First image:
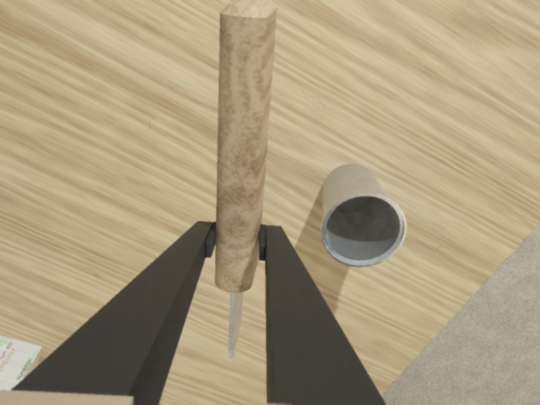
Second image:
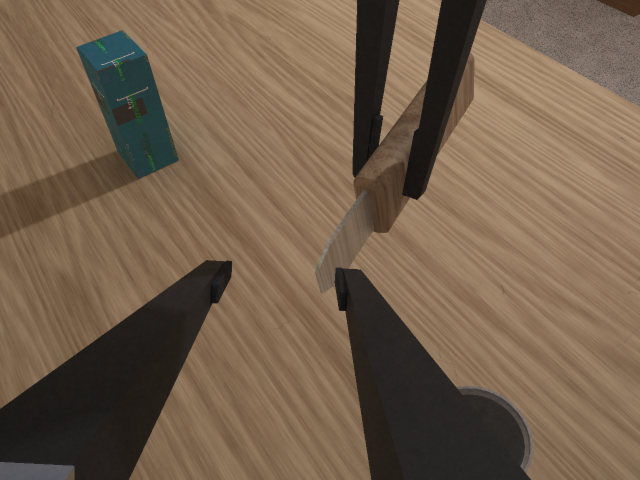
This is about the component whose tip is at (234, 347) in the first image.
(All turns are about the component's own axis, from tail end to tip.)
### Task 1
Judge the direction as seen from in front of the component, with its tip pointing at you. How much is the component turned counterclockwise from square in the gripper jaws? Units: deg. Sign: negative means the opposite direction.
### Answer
+7
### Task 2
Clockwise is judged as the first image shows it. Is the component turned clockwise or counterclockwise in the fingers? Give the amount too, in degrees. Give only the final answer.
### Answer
7° clockwise
